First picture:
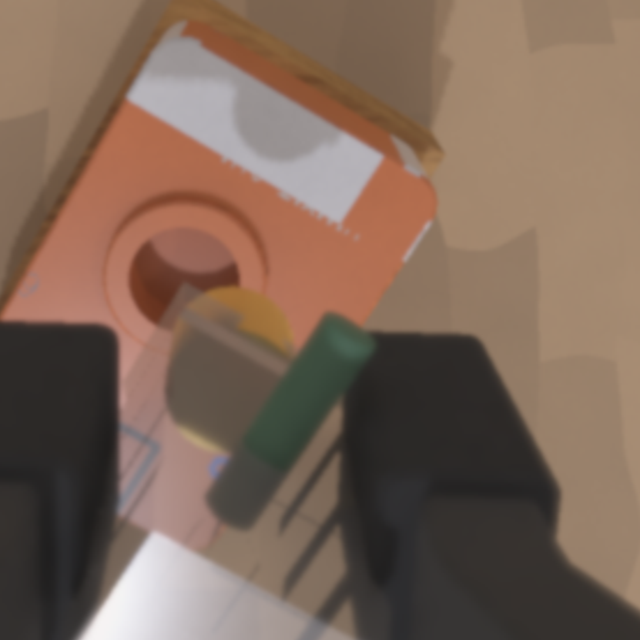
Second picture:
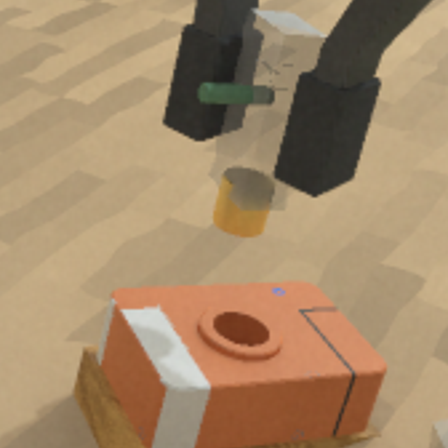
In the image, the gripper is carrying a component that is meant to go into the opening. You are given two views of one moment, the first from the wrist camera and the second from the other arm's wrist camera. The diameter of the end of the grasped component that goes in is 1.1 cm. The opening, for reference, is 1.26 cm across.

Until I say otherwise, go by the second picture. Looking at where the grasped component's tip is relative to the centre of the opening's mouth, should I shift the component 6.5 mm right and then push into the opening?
Yes. It's already straight, so go ahead.
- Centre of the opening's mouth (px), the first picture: (184, 281)
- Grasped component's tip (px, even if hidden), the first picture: (232, 342)
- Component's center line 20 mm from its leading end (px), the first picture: (230, 447)
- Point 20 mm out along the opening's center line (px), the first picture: (170, 352)
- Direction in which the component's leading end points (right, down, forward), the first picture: [0.02, -0.25, 0.97]
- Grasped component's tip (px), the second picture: (237, 224)
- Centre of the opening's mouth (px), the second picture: (241, 328)
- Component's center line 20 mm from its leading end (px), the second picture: (260, 136)
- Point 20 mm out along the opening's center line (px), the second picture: (264, 247)
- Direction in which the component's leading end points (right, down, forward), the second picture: [-0.21, 0.91, 0.36]
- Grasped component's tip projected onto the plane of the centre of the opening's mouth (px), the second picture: (212, 319)
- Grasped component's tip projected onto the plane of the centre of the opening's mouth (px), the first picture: (237, 260)
